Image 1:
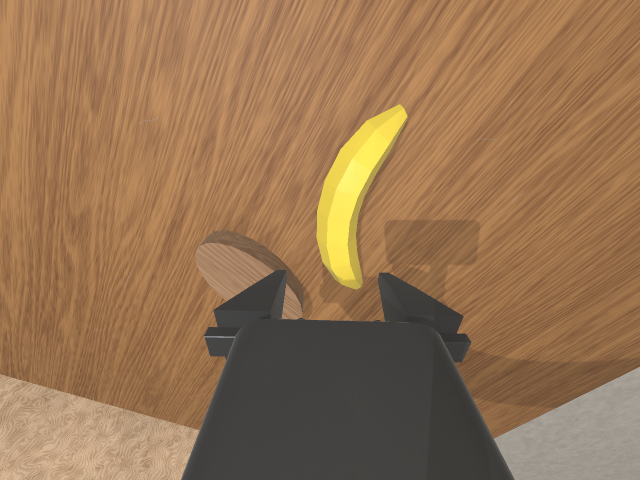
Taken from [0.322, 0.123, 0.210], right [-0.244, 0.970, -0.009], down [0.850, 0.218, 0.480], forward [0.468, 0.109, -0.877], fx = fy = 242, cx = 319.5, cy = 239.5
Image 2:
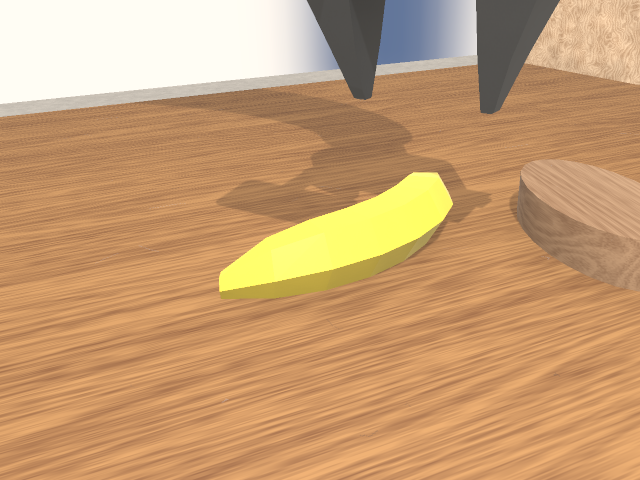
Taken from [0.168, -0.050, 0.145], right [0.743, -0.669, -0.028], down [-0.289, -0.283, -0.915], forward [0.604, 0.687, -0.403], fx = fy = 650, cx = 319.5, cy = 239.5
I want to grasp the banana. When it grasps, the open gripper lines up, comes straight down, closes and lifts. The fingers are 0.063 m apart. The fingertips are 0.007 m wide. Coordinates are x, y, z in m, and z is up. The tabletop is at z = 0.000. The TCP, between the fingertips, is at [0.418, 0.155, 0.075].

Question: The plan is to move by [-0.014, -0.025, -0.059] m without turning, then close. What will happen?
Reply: A finger hits the banana on the way in.

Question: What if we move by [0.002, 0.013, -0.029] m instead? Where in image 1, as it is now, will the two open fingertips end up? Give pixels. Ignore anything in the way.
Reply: [306, 257] and [384, 259]

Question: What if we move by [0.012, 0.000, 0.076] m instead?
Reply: [259, 401] and [404, 405]

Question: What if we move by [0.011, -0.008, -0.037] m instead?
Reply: [280, 256] and [355, 257]

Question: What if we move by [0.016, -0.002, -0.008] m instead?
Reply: [281, 283] and [366, 286]
